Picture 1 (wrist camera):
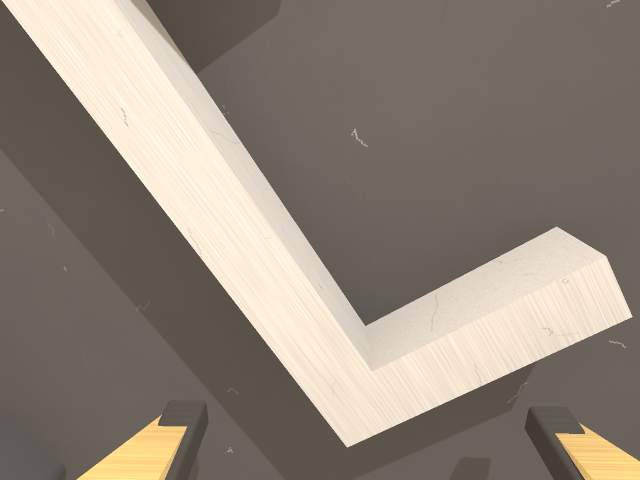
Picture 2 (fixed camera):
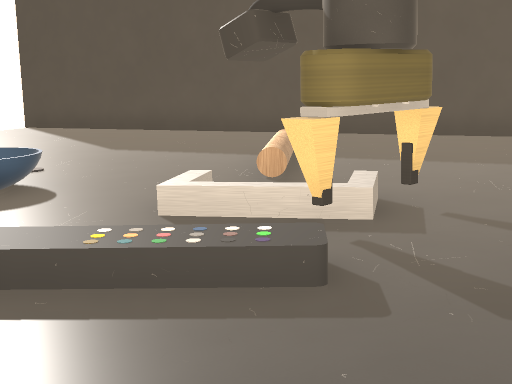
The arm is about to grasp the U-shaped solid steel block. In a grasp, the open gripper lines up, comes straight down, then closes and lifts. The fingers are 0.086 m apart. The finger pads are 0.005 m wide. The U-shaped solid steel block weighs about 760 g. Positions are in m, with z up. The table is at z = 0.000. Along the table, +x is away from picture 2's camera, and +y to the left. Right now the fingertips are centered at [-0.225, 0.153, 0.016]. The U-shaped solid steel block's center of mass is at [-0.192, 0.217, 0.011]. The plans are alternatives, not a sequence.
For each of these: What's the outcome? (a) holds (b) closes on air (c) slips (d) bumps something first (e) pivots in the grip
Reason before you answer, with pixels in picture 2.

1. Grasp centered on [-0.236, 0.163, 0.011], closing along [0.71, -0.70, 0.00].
Open fingertips: [312, 214] and [393, 194]
Their height above the table: 0.011 m
Way in: clear.
The fingers overlap it by 0.010 m from their tips.
They meet a corner or a slope.
That's too steep for friction to hold.
Answer: c

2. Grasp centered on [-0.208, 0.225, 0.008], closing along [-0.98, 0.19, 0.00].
Open fingertips: [245, 215] and [269, 192]
Their height above the table: 0.008 m
Way in: clear.
The fingers overlap it by 0.013 m from their tips.
Width at the pads: 0.017 m
Once gripped, the pads press on it head-on.
Weight: about 760 g
Center of mass: [268, 195], 0.016 m horizontally from the middle of where it's gripped
The pads can hold that.
Answer: a

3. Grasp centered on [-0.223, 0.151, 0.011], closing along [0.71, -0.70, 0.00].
Open fingertips: [330, 209] and [407, 190]
Their height above the table: 0.011 m
Way in: clear.
The fingers overlap it by 0.010 m from their tips.
They meet a corner or a slope.
That's too steep for friction to hold.
Answer: c

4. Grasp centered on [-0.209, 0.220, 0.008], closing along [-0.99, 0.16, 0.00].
Open fingertips: [255, 216] and [274, 193]
Their height above the table: 0.008 m
Way in: clear.
The fingers overlap it by 0.013 m from their tips.
Width at the pads: 0.017 m
Once gripped, the pads press on it head-on.
Weight: about 760 g
Center of mass: [268, 195], 0.016 m horizontally from the middle of where it's gripped
The pads can hold that.
Answer: a

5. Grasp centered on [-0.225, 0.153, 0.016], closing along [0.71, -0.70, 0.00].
Open fingertips: [327, 202] and [405, 184]
Their height above the table: 0.016 m
Way in: clear.
The fingers overlap it by 0.005 m from their tips.
They meet a corner or a slope.
That's too steep for friction to hold.
Answer: c

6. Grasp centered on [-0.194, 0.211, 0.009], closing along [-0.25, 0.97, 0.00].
Open fingertips: [217, 201] and [336, 193]
Their height above the table: 0.009 m
Way in: a finger hits the U-shaped solid steel block at [214, 184].
Answer: d

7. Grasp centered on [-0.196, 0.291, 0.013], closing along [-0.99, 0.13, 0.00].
Open fingertips: [143, 207] and [177, 185]
Their height above the table: 0.013 m
Way in: a finger hits the U-shaped solid steel block at [181, 175].
Answer: d

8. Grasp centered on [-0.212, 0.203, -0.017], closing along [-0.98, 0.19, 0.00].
Open fingertips: [281, 255] and [299, 225]
Their height above the table: -0.017 m
Way in: a finger hits the table at [286, 230].
Answer: d
